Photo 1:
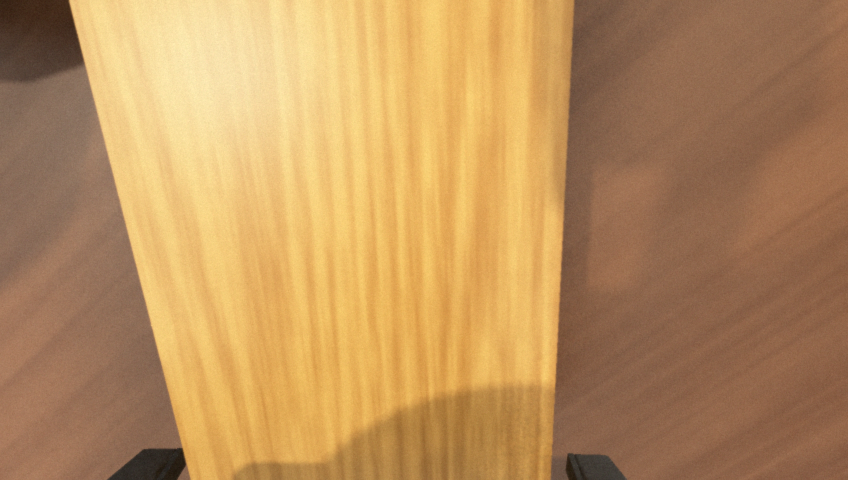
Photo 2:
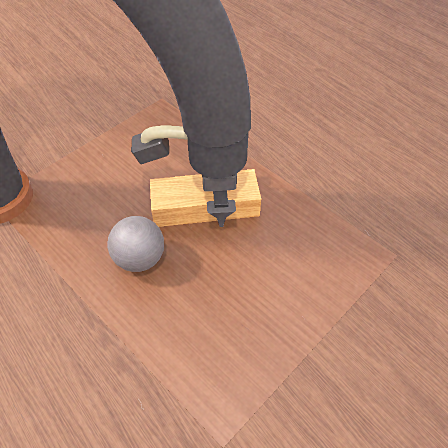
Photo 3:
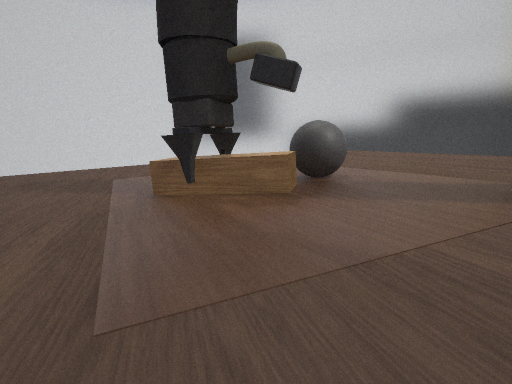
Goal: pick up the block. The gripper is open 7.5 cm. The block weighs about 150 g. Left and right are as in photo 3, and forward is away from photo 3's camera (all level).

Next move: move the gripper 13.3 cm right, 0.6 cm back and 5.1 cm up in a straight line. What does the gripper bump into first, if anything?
The block
